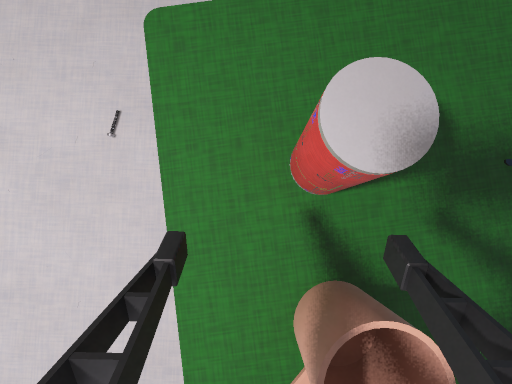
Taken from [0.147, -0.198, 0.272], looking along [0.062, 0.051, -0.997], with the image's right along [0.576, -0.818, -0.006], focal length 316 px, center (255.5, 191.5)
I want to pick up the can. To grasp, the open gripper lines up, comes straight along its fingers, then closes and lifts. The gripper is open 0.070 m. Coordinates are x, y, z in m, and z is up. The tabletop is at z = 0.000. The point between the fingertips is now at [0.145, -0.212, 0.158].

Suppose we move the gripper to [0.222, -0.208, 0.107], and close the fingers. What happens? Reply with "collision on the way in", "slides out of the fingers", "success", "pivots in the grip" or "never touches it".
success

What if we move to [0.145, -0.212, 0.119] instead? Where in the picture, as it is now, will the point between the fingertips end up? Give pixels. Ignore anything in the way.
[278, 238]

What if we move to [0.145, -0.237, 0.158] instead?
[345, 287]
